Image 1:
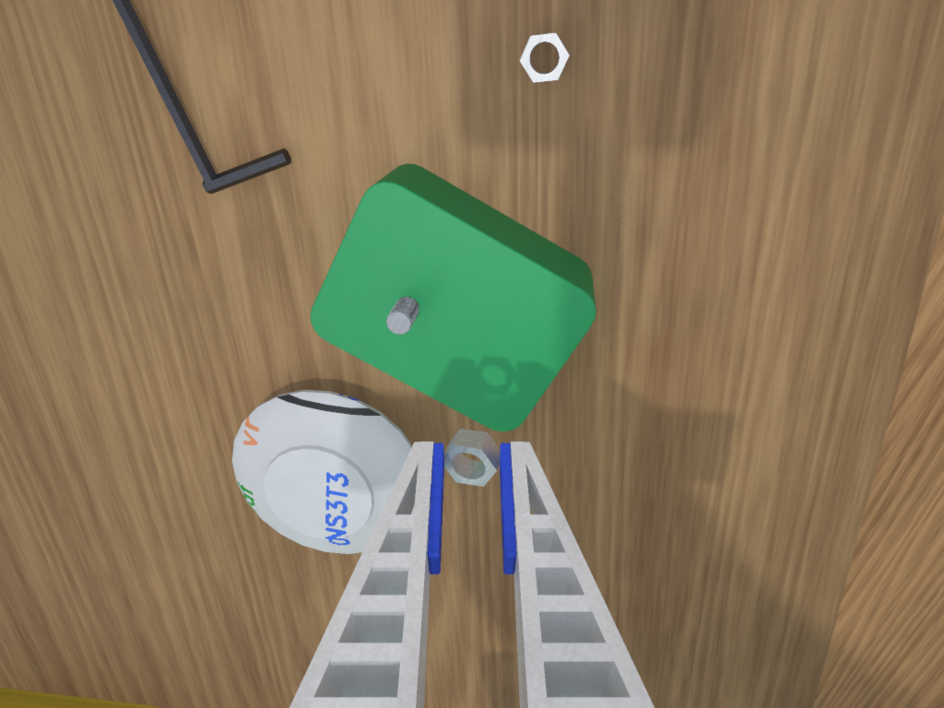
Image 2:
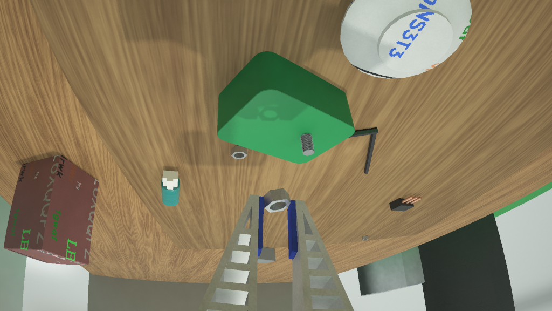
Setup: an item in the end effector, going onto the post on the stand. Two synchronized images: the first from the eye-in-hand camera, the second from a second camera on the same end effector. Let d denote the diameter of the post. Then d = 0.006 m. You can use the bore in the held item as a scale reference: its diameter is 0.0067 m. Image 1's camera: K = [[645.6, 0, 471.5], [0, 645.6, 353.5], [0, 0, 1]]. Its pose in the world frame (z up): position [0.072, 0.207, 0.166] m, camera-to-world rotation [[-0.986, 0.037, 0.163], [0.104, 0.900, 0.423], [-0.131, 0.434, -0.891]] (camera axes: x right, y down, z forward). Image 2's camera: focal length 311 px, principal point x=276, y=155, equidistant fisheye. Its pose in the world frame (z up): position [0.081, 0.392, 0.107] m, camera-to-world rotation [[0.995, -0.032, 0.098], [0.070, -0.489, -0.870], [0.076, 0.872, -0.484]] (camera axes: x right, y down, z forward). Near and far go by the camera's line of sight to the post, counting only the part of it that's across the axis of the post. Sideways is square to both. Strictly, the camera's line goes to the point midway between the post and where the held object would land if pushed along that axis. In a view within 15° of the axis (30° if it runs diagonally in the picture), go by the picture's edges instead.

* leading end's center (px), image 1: x=475, y=448
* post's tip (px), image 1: x=398, y=323
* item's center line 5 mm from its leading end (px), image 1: x=468, y=465
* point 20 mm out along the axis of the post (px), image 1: x=375, y=362
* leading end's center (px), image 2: x=275, y=195
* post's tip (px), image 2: x=308, y=153
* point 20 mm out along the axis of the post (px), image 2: x=313, y=190
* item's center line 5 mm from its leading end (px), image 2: x=278, y=205
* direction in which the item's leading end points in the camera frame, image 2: [-0.24, -0.79, 0.57]
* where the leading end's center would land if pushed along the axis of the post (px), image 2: x=270, y=136
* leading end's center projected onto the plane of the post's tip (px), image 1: x=490, y=381
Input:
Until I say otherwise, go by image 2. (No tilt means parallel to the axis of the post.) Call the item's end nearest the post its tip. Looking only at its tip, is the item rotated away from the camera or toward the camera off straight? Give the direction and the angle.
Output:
Away from the camera, 5.9°
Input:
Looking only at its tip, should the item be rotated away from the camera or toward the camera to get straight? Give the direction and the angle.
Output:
Toward the camera, 5.9°
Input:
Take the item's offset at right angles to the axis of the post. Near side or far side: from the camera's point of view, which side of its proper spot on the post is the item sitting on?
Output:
Near side
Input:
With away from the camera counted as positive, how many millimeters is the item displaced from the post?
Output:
-19 mm
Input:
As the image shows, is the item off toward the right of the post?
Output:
No
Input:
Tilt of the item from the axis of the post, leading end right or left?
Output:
left
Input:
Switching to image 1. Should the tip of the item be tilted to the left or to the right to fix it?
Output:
The tip should be tilted to the left.
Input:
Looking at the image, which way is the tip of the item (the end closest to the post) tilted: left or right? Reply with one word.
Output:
right
